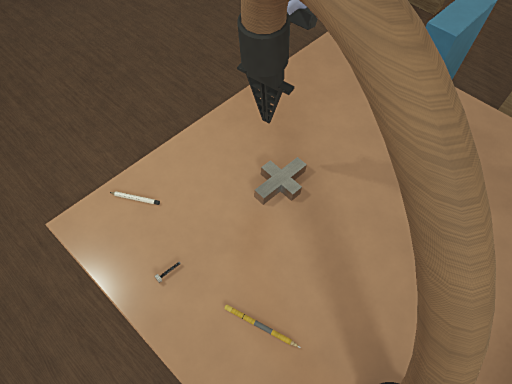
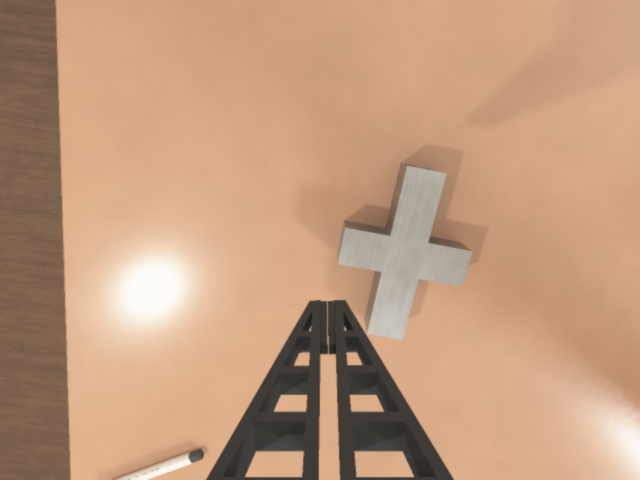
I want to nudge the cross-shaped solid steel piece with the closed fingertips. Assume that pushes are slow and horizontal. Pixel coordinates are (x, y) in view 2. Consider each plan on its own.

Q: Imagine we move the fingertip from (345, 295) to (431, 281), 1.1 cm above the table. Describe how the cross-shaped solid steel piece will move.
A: It slides, and turns counterclockwise by about 45° (seen from above).

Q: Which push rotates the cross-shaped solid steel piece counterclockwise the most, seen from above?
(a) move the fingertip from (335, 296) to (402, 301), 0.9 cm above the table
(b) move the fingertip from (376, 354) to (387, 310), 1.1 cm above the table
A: (a)

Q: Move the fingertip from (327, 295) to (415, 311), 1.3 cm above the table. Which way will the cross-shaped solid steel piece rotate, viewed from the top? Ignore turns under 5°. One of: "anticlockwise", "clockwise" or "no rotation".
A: anticlockwise

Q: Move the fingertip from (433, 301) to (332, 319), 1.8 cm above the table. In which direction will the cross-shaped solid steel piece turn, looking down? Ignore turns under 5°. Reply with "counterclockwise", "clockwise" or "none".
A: clockwise

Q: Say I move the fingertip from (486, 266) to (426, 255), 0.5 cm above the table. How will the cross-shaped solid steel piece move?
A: It slides along with almost no turn.

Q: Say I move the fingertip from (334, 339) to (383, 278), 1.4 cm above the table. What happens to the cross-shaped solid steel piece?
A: It slides, and turns counterclockwise by about 15° (seen from above).

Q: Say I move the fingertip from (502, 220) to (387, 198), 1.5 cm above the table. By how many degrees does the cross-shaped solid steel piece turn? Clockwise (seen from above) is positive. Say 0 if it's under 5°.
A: -35

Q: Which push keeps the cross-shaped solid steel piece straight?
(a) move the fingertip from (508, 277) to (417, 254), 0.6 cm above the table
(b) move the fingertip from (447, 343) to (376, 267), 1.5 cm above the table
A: (a)

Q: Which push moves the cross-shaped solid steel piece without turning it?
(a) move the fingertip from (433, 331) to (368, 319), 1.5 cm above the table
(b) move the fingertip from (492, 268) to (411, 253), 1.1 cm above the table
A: (b)
